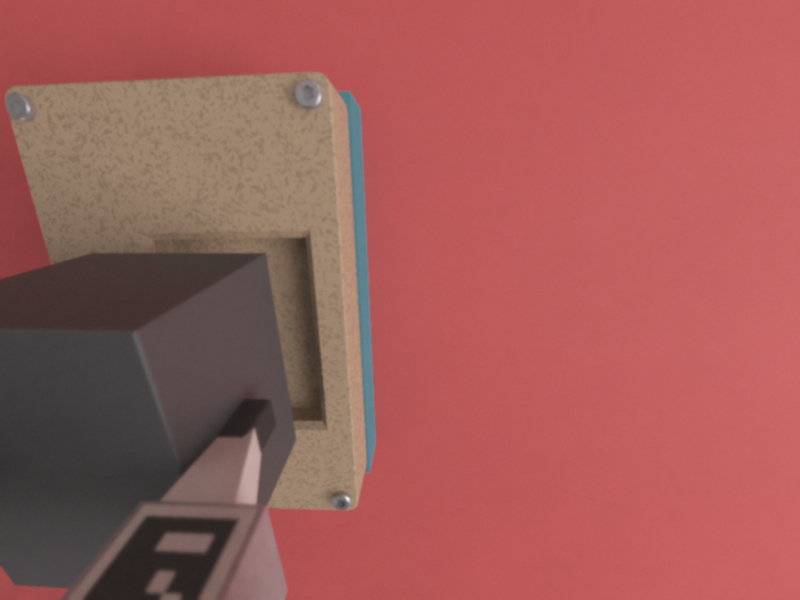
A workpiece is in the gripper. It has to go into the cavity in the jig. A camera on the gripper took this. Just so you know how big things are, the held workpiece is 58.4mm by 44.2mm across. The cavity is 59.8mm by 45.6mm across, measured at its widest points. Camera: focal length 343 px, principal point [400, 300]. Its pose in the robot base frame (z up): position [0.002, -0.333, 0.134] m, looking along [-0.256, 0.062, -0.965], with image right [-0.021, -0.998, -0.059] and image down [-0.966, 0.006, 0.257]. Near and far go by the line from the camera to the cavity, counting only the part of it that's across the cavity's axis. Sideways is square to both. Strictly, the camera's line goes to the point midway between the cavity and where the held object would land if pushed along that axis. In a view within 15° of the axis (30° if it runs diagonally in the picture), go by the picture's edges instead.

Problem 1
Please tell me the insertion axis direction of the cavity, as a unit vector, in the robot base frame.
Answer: [0.00, 0.00, -1.00]
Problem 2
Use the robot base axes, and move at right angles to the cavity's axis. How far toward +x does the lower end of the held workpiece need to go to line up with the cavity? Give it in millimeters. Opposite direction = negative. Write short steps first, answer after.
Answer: Move toward the bottom of the picture ≈ 1.6 mm, along [-0.84, -0.55, 0.00]
Move further from the camera ≈ -4.5 mm, along [-0.55, 0.84, 0.00]
x: 1.6 × -0.84 + -4.5 × -0.55 = 1.1 mm
Final answer: 1.1
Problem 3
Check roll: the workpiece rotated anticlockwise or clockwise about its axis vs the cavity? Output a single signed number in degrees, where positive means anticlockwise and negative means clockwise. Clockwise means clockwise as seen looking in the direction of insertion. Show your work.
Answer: Across its leading end, its midline runs from [179, 252] to [227, 436]
Matched to the cavity, that would run from [177, 252] to [228, 436]
So it's rolled about 1° clockwise
Final answer: -1
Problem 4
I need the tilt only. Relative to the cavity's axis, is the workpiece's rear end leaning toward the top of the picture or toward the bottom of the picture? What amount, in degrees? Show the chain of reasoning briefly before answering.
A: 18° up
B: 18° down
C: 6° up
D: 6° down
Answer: Leading end at [205, 355]
30 mm back along its center line: [117, 434]
If it were straight, that would be at [112, 418]
The difference has a component of 16.5 px toward the bottom of the picture
At about 5.24 px/mm, that's 16.5 / 5.24 = 3.1 mm
Its rear end leans asin(3.1 / 30) = 6° that way, so its leading end points toward the top of the picture
Final answer: D
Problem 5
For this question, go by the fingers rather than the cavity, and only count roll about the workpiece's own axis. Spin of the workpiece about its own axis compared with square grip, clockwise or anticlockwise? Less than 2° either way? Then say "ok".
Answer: ok
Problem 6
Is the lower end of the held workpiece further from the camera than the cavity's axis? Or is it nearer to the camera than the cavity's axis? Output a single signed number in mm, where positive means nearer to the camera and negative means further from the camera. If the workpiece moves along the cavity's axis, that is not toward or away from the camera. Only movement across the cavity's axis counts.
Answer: -4.5
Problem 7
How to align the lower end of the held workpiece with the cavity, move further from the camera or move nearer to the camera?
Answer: Nearer
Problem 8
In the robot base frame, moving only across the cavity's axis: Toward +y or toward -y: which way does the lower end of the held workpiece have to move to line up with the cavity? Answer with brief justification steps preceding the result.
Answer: Move toward the bottom of the picture ≈ 1.6 mm, along [-0.84, -0.55, 0.00]
Move further from the camera ≈ -4.5 mm, along [-0.55, 0.84, 0.00]
y: 1.6 × -0.55 + -4.5 × 0.84 = -4.7 mm
Final answer: -y
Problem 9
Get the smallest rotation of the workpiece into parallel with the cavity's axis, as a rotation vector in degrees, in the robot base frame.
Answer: [0, 7, 0]
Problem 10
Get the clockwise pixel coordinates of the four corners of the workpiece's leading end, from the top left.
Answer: [94, 252], [266, 252], [296, 438], [158, 434]
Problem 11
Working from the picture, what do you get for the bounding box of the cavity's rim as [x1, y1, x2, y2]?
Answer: [148, 237, 320, 424]
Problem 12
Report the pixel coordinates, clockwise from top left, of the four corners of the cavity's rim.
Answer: [148, 240], [303, 237], [320, 424], [185, 422]
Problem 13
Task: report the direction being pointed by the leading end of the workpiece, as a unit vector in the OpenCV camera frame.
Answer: [0.06, -0.38, 0.92]
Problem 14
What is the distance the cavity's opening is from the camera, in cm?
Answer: 11.6 cm
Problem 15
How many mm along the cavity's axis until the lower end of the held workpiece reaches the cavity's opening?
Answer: 10.1 mm
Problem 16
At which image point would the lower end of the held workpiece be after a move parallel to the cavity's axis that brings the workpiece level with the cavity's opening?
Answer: [225, 341]
